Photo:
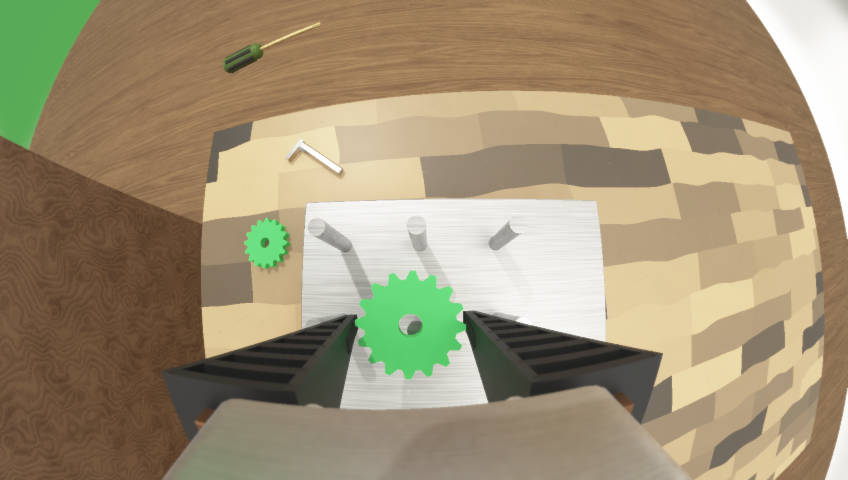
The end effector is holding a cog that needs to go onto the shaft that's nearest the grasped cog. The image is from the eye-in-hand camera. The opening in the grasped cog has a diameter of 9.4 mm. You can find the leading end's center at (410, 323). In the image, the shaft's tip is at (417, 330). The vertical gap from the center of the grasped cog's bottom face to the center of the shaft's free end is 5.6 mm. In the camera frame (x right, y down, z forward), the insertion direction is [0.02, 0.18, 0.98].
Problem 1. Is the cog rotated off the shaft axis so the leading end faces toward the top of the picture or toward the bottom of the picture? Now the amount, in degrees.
1° up
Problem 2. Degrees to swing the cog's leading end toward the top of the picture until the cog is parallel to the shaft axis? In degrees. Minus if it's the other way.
-1
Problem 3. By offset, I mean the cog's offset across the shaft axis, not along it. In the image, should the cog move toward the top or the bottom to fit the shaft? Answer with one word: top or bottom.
bottom
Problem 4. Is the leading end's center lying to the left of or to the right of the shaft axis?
Left
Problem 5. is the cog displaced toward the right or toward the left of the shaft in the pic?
toward the left
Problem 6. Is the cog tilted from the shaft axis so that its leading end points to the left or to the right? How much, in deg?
4° left
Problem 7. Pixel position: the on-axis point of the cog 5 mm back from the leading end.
(410, 325)
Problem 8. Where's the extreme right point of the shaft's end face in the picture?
(427, 330)
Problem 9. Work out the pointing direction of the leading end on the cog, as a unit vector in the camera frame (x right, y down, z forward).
[-0.05, 0.16, 0.99]
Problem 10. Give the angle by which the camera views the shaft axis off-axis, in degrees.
6
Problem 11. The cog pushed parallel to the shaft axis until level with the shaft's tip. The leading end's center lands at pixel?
(411, 322)
